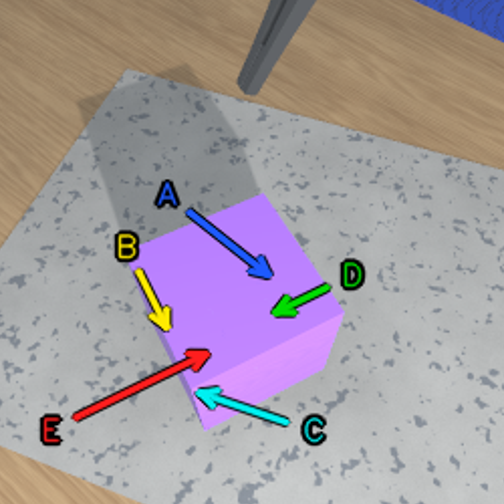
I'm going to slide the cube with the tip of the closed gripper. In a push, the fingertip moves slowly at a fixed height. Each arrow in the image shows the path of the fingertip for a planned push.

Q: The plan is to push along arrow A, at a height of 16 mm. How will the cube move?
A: It slides, and turns clockwise by about 20° (seen from above).
